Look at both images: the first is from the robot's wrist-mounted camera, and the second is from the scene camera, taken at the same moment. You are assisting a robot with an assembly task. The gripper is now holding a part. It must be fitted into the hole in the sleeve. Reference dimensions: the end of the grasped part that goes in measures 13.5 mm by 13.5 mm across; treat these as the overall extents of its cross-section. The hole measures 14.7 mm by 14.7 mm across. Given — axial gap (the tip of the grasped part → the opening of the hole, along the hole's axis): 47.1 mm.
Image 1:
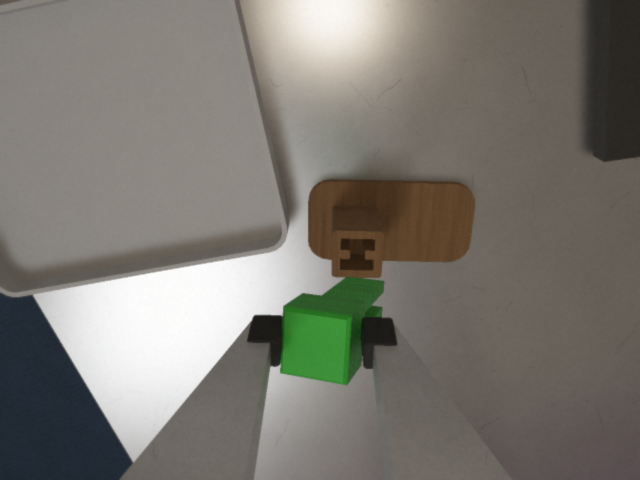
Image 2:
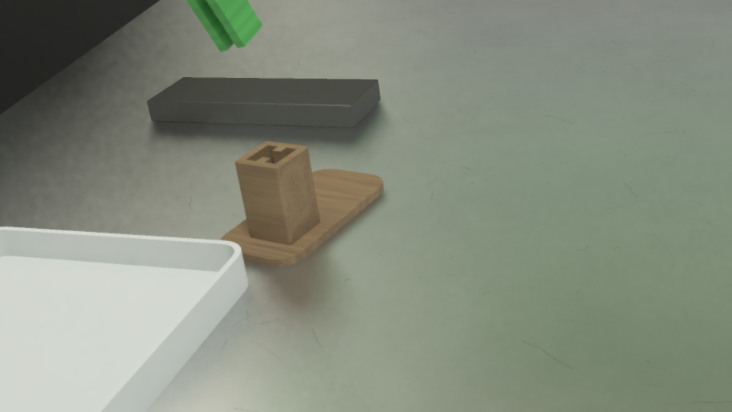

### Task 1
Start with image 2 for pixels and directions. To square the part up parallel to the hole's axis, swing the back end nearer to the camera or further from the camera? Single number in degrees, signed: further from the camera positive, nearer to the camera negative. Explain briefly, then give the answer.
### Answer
If it were straight, the part would be seen about 75° from end-on
It's seen about 71° from end-on
Its back end leans 75 - 71 = 4° nearer to the camera, so its tip points further from the camera
Answer: 4
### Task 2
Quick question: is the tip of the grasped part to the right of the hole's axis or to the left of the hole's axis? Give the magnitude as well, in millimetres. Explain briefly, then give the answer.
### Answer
Tip at (241, 38), hole at (271, 154)
Gap along the axis ≈ 47.1 mm
Pushed straight in, it lands at (263, 152)
Its miss has a component of 7.4 px to the left
Scale that way ≈ 2.53 px/mm
Offset = 7.4 / 2.53 = 2.9 mm
Answer: left, 2.9 mm
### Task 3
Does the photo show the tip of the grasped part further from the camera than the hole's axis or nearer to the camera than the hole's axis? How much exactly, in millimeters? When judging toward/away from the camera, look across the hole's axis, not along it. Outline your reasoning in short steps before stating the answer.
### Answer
Image 2: tip at (241, 38), hole at (271, 154)
Image 1: tip at (364, 297), hole at (357, 254)
Let g be the gap along the axis, d the offset away from image 2's camera, and s the offset to the right in image 2
s ≈ -2.9 mm
In image 2 it looks 44.6 mm out along the axis: 0.93 g + 0.38 d = 44.6
In image 1 it looks 0.8 mm across the axis (right is positive): 0.84 d + 0.54 s = 0.8
Solving: g = 46.8 mm, d = 2.8 mm
Answer: further, 2.8 mm
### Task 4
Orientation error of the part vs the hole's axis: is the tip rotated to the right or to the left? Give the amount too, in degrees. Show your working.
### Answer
Tip at (241, 38)
10 mm back along its center line: (227, 16)
If it were straight, that would be at (236, 12)
The difference has a component of 9.8 px to the left
At about 2.7 px/mm, that's 9.8 / 2.7 = 3.6 mm
Its back end leans asin(3.6 / 10) = 21° that way, so its tip points to the right
Answer: right, 21 degrees
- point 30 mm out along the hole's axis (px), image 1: (360, 285)
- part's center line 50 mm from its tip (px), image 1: (321, 339)
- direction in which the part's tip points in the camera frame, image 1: [0.31, -0.14, 0.94]
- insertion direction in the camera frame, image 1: [0.01, -0.37, 0.93]
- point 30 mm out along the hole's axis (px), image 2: (258, 82)
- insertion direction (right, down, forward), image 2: [0.13, 0.89, 0.44]
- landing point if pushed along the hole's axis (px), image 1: (358, 246)
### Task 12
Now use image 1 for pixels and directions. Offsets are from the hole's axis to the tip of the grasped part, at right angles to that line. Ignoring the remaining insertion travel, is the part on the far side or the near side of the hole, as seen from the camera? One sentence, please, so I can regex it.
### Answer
It is on the near side.
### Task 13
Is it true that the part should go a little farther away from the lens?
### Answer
Yes
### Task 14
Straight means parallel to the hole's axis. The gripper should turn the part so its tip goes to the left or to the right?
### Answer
So the tip goes to the left.
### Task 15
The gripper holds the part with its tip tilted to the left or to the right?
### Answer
The tip is tilted to the right.
